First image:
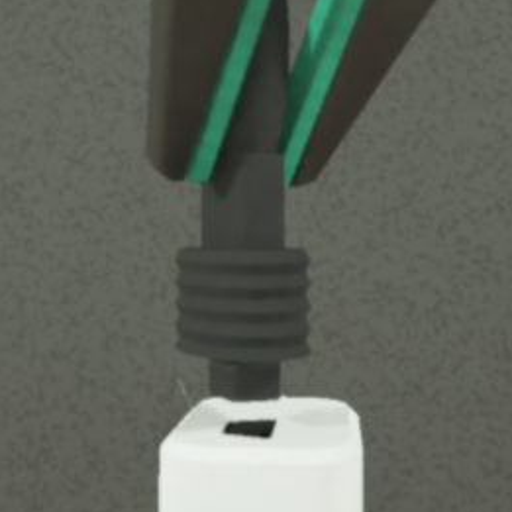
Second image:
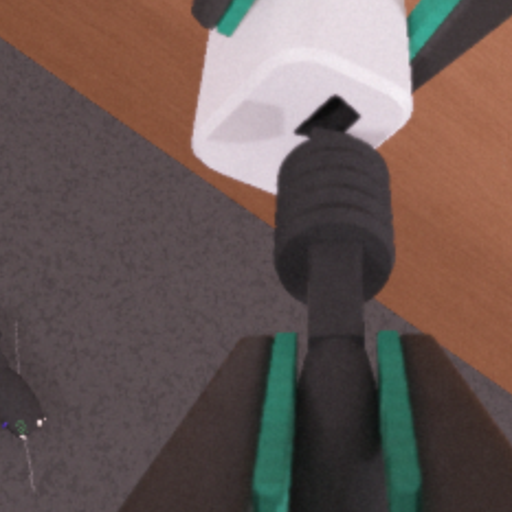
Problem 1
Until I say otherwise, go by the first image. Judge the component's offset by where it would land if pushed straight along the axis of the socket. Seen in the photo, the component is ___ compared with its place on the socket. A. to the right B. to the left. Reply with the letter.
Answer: B
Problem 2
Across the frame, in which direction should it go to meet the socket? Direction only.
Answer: right
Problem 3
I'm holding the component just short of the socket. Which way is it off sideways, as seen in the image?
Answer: Left.
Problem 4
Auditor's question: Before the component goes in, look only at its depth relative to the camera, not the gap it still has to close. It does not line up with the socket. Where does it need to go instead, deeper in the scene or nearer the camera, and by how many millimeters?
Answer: Nearer the camera, 1.1 mm
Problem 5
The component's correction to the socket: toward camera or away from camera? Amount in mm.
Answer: Toward camera, 1.1 mm.
